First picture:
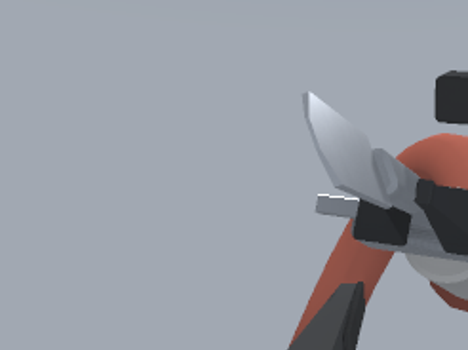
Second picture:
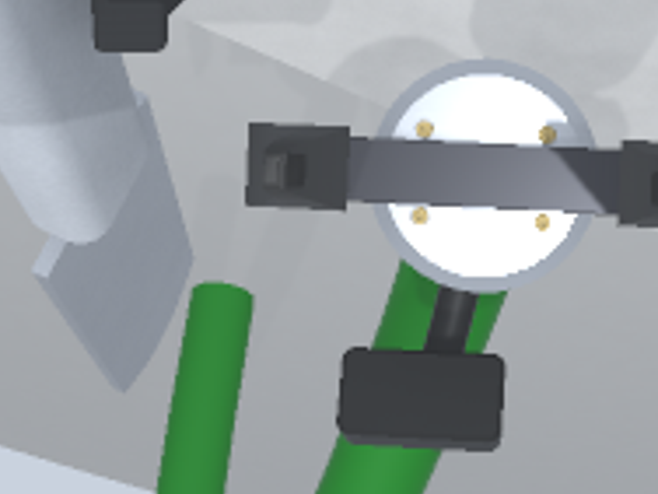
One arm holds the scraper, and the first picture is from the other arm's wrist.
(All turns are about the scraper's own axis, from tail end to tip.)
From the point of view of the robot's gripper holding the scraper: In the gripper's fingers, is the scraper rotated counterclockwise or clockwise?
Clockwise
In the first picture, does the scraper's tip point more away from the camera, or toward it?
Toward
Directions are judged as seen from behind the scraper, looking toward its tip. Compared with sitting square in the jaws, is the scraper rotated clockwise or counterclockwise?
Clockwise
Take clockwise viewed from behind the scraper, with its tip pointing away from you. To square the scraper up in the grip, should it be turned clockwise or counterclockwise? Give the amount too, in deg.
Counterclockwise, 28°
